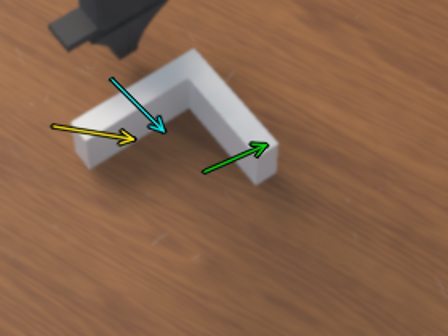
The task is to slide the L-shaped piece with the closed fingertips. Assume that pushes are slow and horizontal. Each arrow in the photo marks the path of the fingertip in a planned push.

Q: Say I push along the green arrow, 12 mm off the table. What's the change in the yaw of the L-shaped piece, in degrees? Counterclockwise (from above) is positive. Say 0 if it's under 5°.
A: 26
